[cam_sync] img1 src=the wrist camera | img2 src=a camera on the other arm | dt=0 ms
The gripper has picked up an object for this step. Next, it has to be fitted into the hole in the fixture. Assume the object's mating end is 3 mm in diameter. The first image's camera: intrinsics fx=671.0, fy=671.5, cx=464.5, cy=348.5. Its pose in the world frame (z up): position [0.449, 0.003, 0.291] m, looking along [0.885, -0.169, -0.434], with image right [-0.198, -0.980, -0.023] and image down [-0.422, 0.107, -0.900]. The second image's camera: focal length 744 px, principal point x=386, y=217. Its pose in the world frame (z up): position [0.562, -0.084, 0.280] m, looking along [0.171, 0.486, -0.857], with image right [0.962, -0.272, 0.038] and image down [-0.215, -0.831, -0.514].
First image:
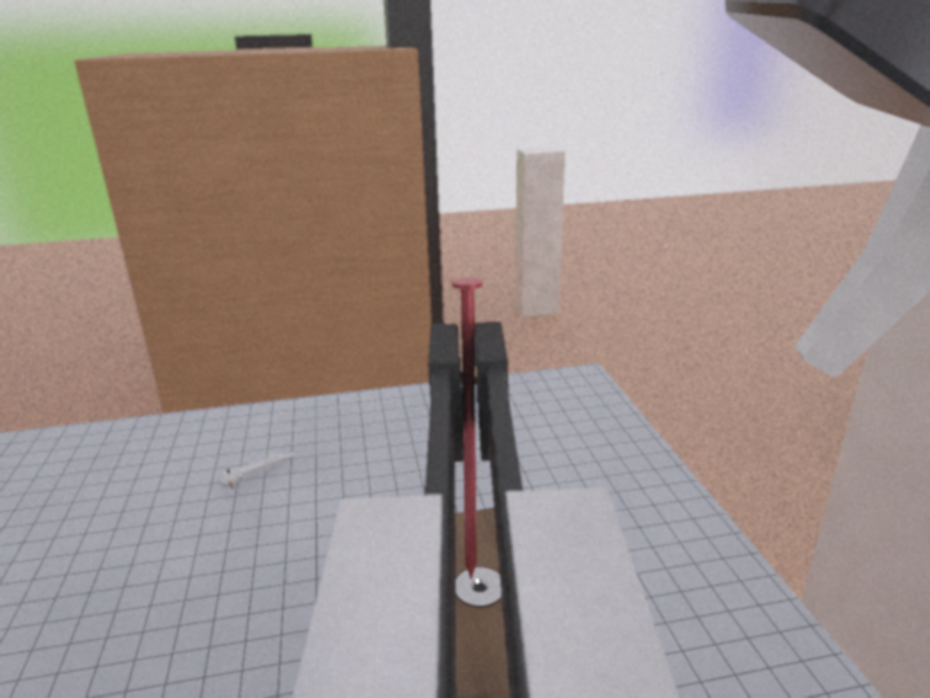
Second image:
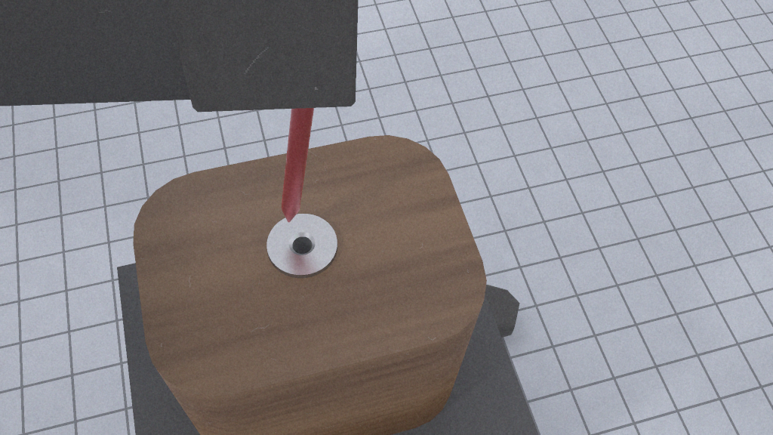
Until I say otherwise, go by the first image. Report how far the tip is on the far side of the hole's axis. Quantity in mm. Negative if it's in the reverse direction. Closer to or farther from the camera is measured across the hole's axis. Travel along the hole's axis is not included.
-1.9

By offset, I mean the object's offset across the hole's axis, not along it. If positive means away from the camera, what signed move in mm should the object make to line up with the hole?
+1.9 mm

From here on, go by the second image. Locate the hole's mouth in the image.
x=302, y=243

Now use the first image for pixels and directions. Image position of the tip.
x=471, y=579

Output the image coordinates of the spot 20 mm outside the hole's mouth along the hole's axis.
x=478, y=521

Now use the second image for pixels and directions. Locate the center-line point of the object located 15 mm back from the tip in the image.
x=295, y=171

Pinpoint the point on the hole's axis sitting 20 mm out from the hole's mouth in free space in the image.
x=294, y=178

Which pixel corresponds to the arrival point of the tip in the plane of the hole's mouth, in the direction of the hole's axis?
x=290, y=233

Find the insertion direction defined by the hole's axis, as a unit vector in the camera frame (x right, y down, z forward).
[-0.04, 0.51, 0.86]

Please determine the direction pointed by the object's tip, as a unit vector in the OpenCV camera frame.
[-0.17, 0.51, 0.84]

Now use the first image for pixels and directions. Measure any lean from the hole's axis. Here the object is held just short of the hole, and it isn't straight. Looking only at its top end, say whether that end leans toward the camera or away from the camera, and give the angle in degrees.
Away from the camera, 8°

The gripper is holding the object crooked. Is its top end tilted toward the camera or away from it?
away

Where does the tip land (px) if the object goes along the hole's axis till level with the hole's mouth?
x=471, y=591

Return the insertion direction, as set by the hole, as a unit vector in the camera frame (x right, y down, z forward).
[0.02, 0.90, 0.43]

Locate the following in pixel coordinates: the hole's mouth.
x=479, y=585

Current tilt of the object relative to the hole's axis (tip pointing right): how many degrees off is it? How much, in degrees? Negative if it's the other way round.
-1

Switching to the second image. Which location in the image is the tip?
x=288, y=221

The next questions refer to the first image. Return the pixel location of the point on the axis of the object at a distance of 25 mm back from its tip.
x=469, y=485

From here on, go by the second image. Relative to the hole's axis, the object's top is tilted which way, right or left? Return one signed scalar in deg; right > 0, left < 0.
8

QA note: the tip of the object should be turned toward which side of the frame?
Right
